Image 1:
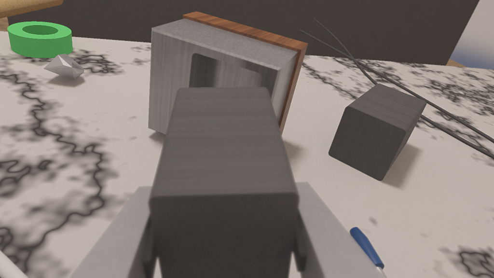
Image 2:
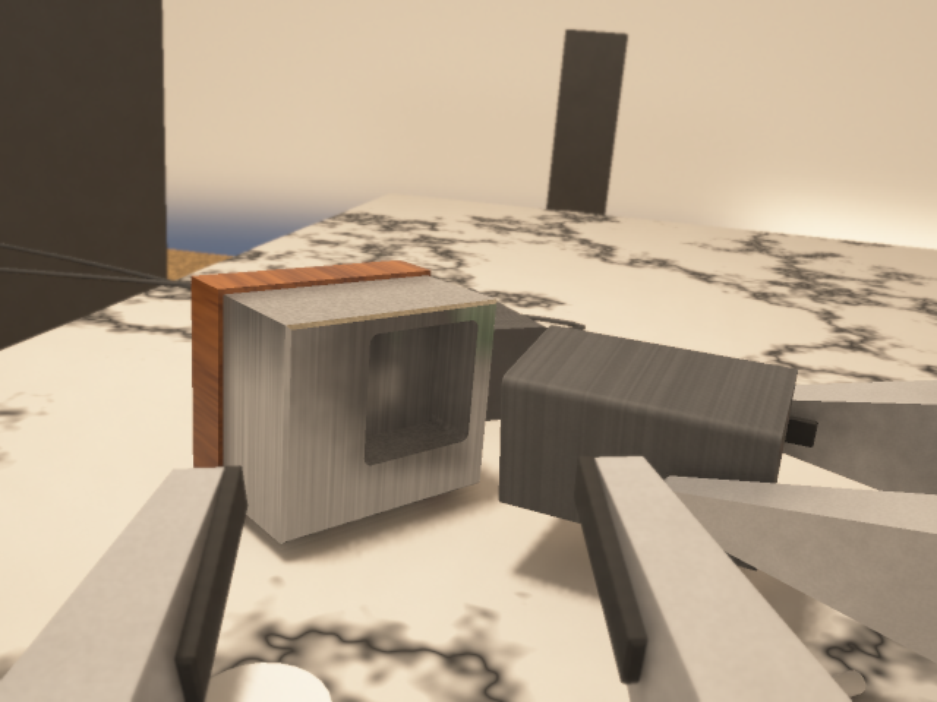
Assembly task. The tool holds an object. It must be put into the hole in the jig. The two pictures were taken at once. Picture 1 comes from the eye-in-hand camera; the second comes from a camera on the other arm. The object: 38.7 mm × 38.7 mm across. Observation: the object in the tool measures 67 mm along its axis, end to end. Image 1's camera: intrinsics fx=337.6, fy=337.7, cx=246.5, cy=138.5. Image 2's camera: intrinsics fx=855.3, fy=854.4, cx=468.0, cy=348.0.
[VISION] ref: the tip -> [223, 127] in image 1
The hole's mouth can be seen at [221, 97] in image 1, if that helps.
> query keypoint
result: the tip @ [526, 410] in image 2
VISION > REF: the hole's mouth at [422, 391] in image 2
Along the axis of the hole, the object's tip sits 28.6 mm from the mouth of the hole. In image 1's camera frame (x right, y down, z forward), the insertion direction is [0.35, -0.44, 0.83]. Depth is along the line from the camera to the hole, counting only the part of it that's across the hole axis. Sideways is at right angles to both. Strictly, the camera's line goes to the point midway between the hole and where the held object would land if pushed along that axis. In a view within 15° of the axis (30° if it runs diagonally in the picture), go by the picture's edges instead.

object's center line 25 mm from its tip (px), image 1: [224, 159]
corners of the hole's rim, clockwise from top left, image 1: [192, 51], [263, 74], [248, 141], [185, 118]
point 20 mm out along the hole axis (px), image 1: [204, 111]
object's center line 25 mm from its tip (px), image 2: [614, 430]
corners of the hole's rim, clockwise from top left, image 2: [370, 334], [478, 319], [468, 440], [363, 467]
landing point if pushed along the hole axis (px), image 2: [460, 380]
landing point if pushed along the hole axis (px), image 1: [246, 104]
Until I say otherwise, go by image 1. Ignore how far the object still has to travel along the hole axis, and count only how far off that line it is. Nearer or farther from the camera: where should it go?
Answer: farther
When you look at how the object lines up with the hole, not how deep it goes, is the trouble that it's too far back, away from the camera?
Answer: No
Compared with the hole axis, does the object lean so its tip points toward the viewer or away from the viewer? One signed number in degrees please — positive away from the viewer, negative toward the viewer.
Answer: 15
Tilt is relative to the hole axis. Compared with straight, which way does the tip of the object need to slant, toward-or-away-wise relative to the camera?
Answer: Toward the camera
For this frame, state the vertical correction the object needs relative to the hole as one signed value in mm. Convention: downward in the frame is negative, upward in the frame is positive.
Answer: +11.4 mm
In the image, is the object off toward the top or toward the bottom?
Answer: Bottom
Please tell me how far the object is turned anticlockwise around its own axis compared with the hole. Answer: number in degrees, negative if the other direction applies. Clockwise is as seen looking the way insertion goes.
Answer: 10
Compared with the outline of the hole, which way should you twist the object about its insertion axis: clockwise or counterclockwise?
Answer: Twist it clockwise.
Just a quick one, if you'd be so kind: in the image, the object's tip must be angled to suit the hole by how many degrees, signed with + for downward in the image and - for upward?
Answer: +20°
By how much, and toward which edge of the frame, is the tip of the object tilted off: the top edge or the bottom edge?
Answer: 20° toward the top edge
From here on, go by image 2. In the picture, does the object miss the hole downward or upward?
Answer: It misses upward in the picture.
